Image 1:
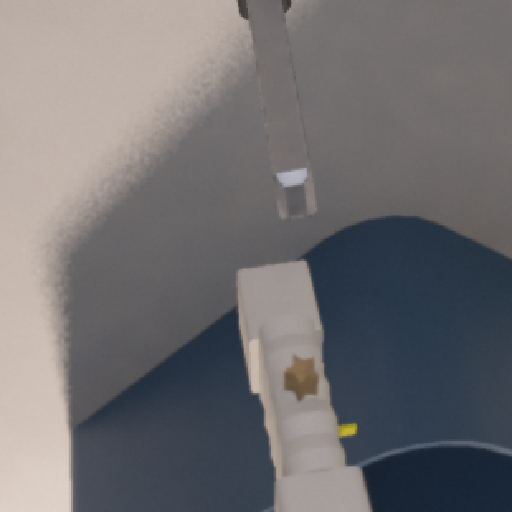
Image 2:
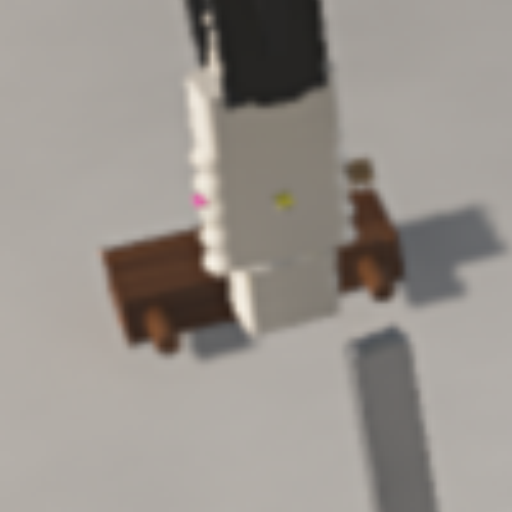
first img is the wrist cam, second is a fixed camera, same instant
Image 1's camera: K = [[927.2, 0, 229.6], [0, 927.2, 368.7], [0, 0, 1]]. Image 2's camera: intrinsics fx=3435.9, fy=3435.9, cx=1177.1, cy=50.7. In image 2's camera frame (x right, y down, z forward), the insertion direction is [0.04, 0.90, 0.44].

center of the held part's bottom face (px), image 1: (271, 293)
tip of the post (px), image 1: (296, 201)
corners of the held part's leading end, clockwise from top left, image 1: (236, 268), (306, 258), (304, 317), (239, 326)
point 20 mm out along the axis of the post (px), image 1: (317, 329)
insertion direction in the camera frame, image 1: [-0.09, -0.88, 0.47]
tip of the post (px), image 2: (375, 336)
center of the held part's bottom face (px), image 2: (287, 311)
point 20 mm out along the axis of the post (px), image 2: (356, 227)
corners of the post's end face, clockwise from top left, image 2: (346, 340), (393, 323), (403, 331), (356, 349)
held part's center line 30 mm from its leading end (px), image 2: (269, 146)
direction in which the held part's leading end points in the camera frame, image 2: [-0.03, 0.89, 0.46]
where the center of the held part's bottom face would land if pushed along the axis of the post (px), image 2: (294, 347)
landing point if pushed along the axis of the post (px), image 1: (266, 256)
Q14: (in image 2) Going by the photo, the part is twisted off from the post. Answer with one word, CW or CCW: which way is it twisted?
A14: CW
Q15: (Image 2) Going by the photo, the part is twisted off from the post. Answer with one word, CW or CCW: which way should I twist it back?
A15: CCW
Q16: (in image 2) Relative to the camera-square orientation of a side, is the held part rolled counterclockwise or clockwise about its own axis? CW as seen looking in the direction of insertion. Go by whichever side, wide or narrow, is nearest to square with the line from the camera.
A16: counterclockwise
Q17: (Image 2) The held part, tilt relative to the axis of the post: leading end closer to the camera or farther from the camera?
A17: farther
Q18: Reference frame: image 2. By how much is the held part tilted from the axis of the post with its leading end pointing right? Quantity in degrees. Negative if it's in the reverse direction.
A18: -3
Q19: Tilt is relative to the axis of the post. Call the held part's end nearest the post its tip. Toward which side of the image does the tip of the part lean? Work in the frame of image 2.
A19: Left
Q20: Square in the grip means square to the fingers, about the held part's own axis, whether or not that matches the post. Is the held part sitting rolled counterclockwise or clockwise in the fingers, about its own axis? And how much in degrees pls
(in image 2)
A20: 0°
